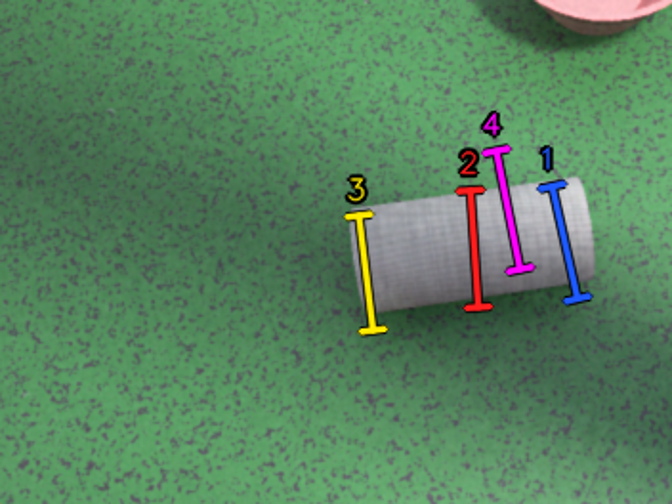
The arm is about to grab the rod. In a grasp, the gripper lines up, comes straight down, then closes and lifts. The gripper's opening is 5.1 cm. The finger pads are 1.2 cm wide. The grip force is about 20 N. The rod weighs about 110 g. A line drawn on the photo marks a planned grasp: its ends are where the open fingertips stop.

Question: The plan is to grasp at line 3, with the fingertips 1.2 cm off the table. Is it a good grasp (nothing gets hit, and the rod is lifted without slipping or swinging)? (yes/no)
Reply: yes
